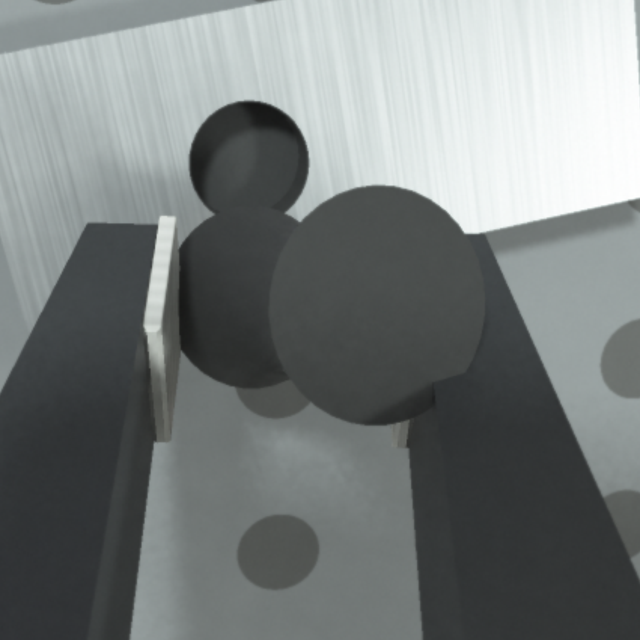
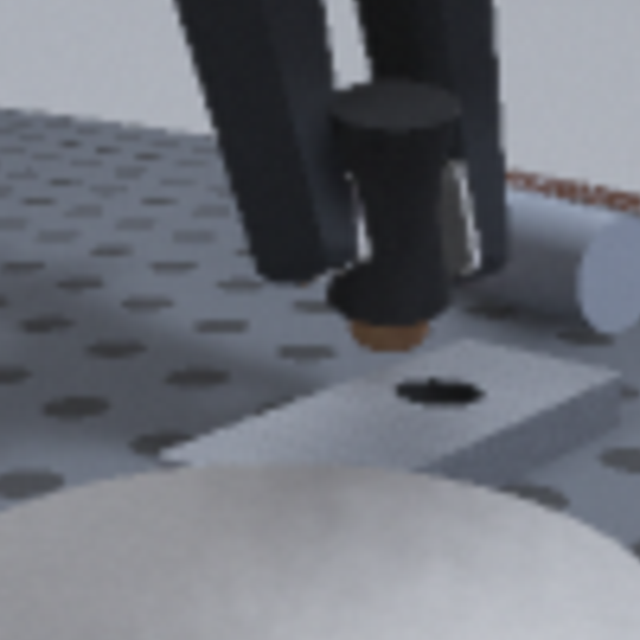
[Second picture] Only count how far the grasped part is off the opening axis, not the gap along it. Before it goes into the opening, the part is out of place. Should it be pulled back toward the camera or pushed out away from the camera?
Pulled back

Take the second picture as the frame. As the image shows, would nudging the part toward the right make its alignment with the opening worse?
No

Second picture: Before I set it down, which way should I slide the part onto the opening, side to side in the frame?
Right

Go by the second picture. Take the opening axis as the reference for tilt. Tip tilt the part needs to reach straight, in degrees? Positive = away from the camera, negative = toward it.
-16°

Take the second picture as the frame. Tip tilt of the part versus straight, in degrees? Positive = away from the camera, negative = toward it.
+16°
